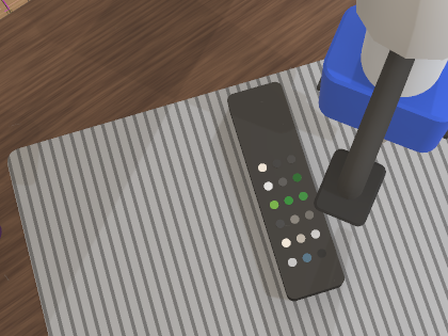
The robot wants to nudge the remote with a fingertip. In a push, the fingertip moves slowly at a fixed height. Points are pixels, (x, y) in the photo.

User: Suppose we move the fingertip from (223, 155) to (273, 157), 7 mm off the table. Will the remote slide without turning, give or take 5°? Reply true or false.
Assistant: false

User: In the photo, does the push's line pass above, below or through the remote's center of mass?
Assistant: Above it

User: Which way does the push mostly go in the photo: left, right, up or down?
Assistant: right
